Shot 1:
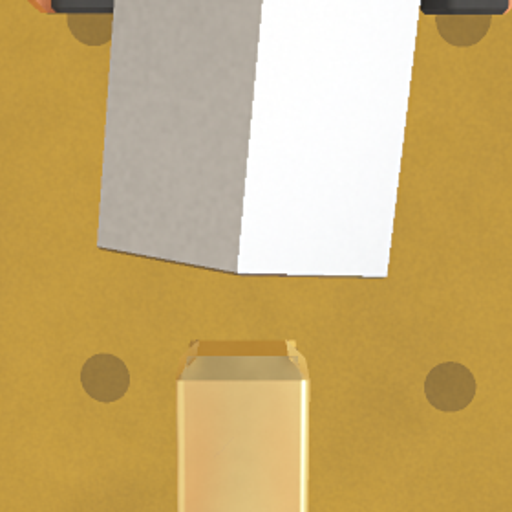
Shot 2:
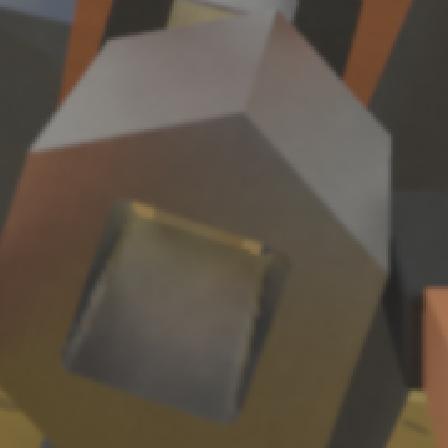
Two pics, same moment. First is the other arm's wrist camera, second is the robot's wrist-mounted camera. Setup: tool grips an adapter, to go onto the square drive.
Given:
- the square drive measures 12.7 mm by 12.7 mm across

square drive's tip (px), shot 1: x=242, y=348
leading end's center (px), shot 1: x=245, y=254
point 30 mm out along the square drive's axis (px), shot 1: x=242, y=24
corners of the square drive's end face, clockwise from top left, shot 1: x=190, y=338, x=294, y=338, x=298, y=357, x=187, y=357
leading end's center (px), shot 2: x=222, y=166
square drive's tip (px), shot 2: x=208, y=192
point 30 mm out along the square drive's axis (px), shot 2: x=213, y=290
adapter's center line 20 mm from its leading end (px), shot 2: x=204, y=222
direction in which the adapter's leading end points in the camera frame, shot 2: [0.05, -0.21, 0.98]
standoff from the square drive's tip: 9.7 mm
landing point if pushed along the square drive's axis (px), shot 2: x=221, y=140
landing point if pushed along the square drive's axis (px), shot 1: x=244, y=357
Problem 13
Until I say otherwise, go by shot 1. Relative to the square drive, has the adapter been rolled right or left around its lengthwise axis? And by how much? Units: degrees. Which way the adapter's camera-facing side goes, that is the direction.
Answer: 3° left
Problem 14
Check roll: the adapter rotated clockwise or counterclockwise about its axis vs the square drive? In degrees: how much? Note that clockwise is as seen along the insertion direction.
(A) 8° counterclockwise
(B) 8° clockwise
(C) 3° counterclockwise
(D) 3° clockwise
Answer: D
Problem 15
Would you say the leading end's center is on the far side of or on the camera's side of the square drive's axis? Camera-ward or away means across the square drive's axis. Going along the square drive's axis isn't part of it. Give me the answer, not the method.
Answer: camera's side
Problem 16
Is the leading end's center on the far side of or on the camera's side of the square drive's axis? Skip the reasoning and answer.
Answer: camera's side
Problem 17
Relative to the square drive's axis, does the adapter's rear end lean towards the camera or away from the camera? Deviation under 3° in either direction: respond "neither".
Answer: neither
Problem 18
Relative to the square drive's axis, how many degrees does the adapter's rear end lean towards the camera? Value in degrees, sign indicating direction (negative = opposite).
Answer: 0
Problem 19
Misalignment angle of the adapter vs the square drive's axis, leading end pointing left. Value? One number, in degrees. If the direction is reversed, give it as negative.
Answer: +6
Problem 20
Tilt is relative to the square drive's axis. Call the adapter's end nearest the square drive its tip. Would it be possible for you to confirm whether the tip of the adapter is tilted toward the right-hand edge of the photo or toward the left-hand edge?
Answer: It is tilted toward the left-hand edge.
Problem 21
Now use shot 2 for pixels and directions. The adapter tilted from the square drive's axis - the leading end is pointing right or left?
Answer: right
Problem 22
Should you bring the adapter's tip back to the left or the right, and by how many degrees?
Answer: The left, 5°
